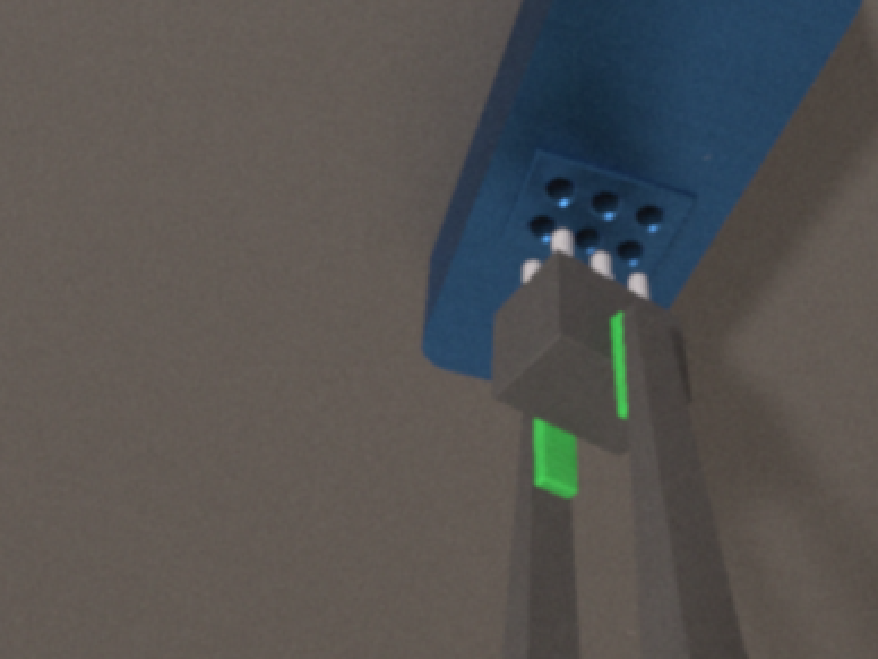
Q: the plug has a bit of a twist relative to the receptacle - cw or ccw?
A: cw
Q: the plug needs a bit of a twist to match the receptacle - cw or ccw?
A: ccw
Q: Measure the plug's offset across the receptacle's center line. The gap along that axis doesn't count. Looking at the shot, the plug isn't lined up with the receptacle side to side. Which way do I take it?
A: Right
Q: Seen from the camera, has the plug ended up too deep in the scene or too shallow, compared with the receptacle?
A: Too deep
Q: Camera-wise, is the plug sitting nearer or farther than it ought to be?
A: farther
